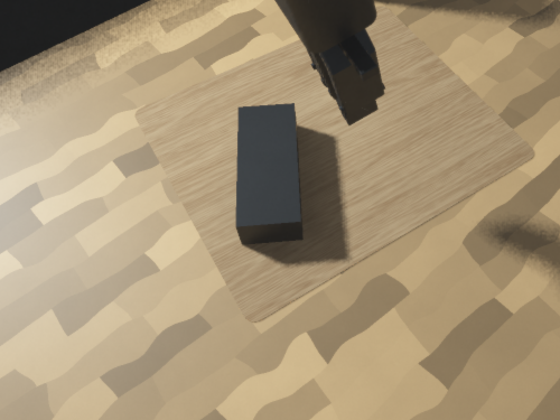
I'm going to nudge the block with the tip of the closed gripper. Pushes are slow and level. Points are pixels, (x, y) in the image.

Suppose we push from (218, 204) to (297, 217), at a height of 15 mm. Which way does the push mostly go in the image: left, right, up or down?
right

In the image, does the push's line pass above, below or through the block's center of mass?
Below it

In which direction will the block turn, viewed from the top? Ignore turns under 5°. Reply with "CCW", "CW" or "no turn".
CCW
